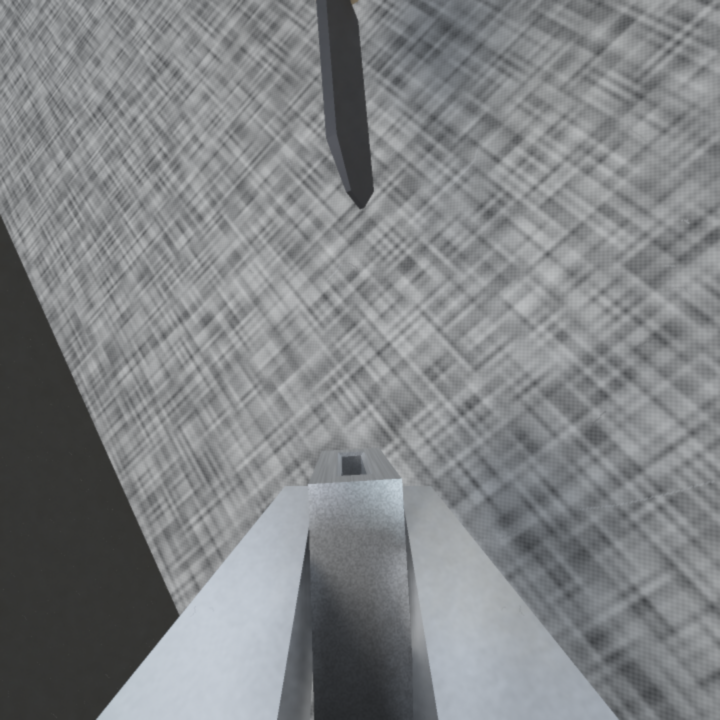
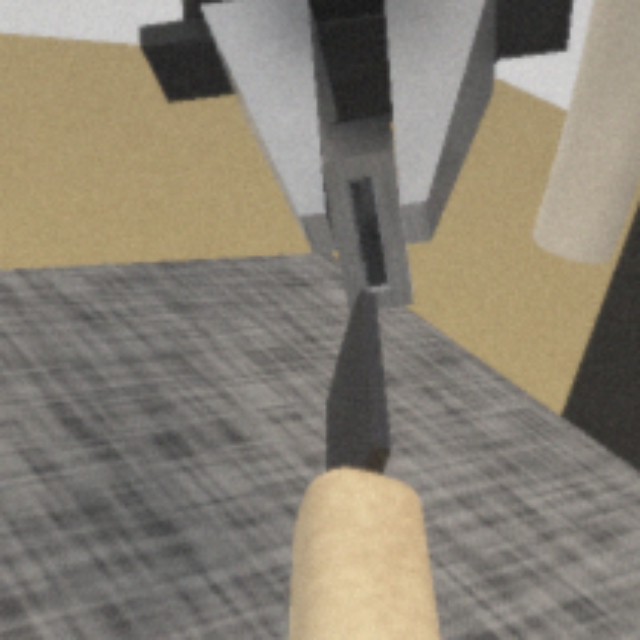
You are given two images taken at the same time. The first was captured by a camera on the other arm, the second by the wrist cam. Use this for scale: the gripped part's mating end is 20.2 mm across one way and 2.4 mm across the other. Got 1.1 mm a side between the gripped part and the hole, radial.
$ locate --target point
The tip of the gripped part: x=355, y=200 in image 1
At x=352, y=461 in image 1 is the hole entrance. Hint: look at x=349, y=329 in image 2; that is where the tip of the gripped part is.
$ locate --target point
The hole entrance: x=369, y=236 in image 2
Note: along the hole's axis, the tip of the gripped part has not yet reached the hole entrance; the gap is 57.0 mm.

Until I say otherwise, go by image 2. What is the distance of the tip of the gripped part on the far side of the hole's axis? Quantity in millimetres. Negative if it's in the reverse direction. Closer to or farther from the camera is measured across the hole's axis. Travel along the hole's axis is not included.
-1.2
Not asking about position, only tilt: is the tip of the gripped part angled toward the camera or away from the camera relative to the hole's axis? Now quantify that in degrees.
Toward, 1°
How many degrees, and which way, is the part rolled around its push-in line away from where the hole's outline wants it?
27° clockwise.
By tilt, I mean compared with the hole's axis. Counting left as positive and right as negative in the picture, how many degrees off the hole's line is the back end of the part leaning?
-2°
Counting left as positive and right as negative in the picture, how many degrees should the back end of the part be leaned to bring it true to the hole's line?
2°
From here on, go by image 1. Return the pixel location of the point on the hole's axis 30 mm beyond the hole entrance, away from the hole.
x=346, y=320
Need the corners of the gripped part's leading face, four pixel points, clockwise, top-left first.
x=345, y=192, x=351, y=190, x=364, y=208, x=359, y=209
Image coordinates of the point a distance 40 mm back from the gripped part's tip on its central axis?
x=342, y=47
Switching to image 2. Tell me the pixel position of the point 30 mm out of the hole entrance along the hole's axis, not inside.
x=369, y=283
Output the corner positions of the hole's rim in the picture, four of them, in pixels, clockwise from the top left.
x=350, y=184, x=371, y=180, x=388, y=285, x=367, y=289
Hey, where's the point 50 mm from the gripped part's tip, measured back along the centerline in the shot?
x=355, y=477
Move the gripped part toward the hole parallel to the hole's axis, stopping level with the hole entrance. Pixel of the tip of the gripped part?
x=354, y=230
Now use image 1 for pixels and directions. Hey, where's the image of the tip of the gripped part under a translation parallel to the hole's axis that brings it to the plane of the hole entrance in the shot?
x=367, y=462
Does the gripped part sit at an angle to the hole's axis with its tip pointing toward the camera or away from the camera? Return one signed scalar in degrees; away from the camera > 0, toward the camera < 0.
-1
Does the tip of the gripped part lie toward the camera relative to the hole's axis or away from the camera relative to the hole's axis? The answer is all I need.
Toward
